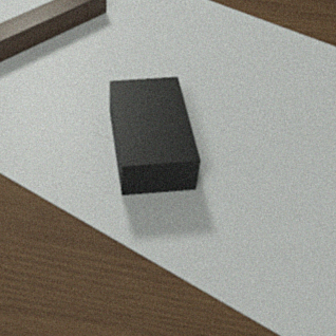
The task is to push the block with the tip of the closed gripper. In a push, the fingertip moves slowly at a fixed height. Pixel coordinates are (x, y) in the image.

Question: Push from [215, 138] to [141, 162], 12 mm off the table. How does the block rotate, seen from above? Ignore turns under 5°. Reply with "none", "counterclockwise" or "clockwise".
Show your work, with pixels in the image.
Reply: In the image, it goes mostly left.
The center of mass is at [151, 133]. Projected to the push's height, it's at [150, 137].
The push's line passes below the center of mass.
Pushing left, below the center of mass, turns it clockwise.
Answer: clockwise
